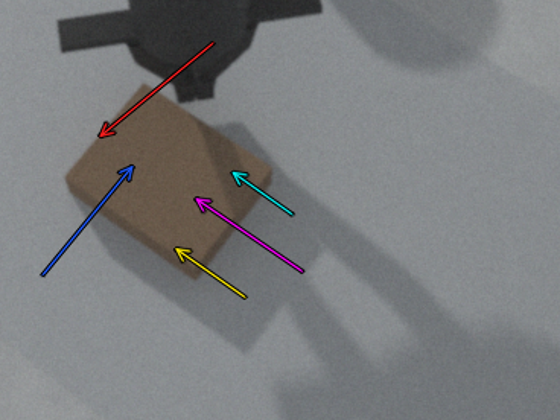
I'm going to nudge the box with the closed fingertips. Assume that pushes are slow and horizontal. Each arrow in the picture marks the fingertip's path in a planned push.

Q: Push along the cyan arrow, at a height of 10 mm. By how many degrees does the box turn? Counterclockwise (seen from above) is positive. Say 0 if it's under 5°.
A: 17
